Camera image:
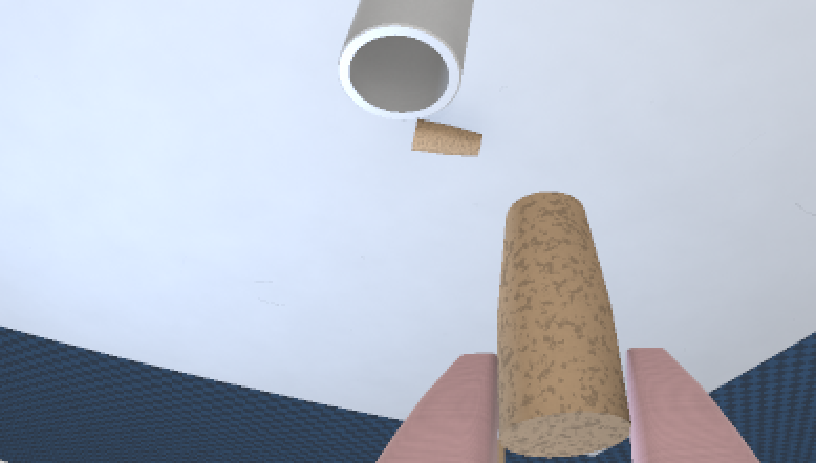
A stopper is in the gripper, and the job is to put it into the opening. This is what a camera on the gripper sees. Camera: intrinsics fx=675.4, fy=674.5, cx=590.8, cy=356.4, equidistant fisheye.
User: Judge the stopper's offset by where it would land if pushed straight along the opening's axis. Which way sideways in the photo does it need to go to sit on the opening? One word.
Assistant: left

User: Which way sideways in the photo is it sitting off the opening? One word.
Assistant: right

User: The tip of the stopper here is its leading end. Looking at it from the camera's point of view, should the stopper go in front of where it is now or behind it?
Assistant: front

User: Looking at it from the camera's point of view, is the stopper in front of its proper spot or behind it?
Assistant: behind

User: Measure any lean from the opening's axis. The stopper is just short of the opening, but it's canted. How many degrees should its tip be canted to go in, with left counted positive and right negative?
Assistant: -4°

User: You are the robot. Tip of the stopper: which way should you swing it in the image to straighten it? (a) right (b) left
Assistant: a
